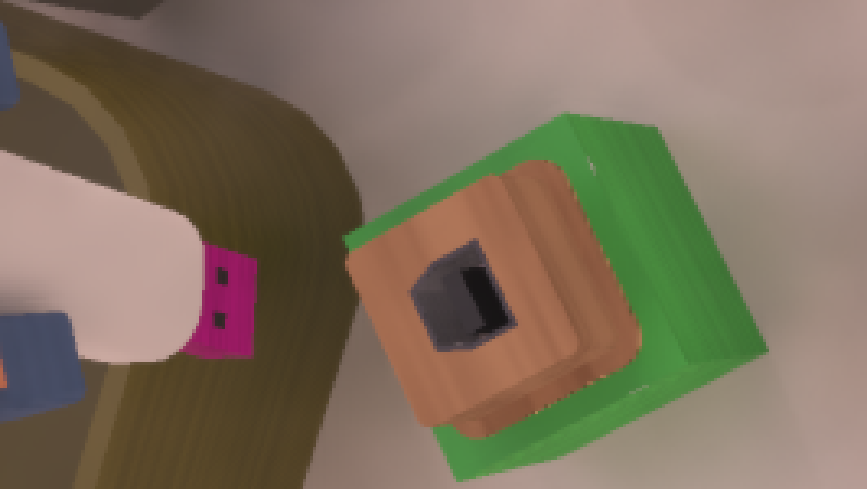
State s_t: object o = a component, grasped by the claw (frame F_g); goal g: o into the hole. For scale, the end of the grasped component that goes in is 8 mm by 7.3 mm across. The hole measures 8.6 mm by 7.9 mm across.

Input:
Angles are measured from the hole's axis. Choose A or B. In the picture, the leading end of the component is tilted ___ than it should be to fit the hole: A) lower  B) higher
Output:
A
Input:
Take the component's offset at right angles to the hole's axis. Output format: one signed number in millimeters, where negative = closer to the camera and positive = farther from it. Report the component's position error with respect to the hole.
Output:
2
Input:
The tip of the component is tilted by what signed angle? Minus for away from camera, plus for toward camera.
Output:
+2.8°
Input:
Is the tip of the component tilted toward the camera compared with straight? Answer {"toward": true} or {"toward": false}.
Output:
{"toward": true}
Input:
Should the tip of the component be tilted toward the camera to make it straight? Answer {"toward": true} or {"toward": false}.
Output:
{"toward": false}
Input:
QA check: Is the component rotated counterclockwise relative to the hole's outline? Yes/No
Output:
No
